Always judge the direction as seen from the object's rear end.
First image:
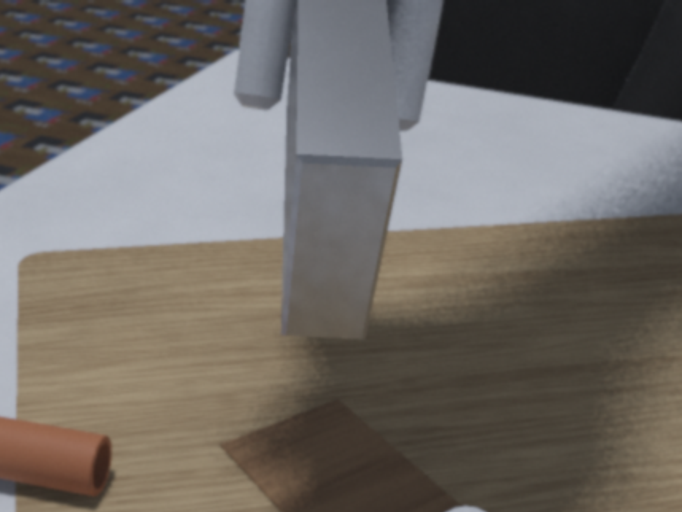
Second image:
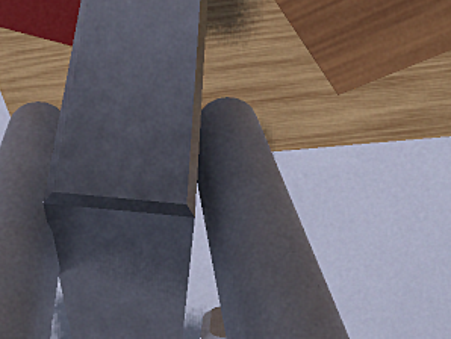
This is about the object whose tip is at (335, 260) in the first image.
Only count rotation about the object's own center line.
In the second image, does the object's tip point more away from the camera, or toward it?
Away
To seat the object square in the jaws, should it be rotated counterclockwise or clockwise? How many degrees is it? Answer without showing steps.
Counterclockwise, 7°
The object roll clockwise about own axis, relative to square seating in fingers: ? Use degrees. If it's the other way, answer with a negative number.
7
